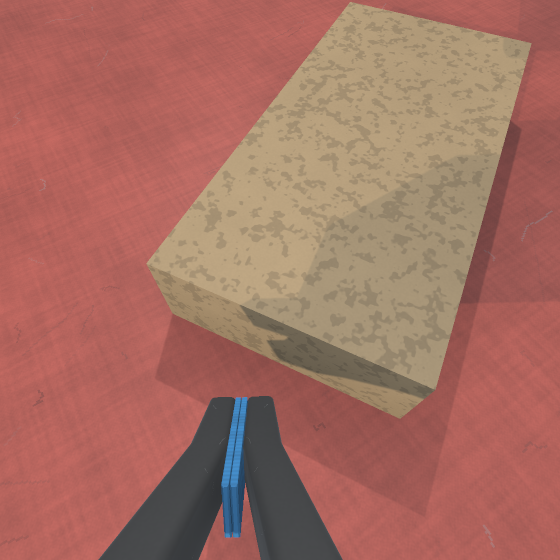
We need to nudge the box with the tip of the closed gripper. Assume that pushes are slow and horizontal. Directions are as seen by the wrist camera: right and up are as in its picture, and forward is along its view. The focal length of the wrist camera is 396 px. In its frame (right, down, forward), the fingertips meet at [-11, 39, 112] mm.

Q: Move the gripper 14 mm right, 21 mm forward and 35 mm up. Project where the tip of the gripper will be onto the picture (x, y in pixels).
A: [290, 290]

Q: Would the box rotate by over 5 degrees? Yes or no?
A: No
